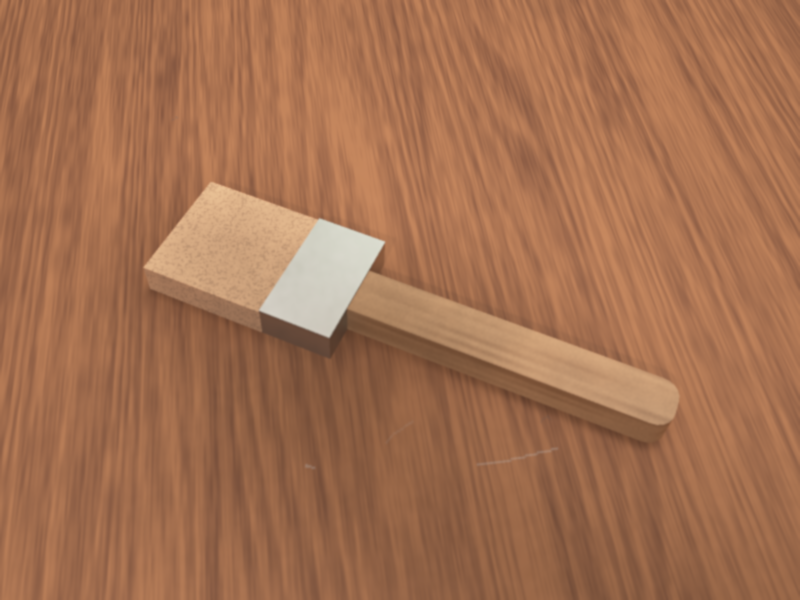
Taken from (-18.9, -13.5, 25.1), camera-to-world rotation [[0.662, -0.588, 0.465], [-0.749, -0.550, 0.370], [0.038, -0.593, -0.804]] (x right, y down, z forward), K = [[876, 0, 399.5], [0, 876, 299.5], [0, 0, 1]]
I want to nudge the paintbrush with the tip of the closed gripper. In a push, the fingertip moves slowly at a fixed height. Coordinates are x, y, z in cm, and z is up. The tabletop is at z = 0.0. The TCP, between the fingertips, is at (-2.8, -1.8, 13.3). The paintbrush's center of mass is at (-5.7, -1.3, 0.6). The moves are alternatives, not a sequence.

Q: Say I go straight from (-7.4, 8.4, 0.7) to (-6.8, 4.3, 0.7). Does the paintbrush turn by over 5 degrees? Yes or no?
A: No

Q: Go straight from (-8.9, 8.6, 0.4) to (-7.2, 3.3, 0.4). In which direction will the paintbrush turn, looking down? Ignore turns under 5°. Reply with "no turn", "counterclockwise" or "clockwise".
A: no turn

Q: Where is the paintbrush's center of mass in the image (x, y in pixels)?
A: (362, 301)

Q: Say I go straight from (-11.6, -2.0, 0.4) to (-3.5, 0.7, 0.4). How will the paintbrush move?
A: It slides, and turns clockwise by about 30° (seen from above).

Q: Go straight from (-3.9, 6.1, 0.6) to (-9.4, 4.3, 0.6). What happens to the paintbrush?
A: It slides, and turns counterclockwise by about 25° (seen from above).

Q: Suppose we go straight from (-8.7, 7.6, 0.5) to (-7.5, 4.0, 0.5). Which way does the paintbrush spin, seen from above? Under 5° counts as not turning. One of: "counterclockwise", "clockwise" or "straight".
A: straight

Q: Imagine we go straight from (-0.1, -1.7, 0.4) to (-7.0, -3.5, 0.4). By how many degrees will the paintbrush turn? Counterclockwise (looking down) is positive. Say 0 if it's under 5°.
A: -25

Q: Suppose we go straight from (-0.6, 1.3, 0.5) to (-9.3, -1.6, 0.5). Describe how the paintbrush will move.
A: It slides, and turns counterclockwise by about 35° (seen from above).

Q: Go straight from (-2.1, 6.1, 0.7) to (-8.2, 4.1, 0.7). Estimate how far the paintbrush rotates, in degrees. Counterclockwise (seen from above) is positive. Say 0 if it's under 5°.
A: 19

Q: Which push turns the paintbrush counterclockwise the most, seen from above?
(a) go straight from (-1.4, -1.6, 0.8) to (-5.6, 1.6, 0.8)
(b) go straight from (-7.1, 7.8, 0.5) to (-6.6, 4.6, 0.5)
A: (a)

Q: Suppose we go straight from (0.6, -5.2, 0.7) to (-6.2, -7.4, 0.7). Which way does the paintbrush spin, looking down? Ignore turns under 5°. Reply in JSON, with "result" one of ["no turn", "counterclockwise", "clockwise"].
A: {"result": "clockwise"}

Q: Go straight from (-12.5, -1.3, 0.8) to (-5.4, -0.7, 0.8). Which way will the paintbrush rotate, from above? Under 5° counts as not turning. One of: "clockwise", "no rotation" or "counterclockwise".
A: clockwise

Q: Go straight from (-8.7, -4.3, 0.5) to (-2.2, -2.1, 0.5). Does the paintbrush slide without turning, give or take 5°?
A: No.
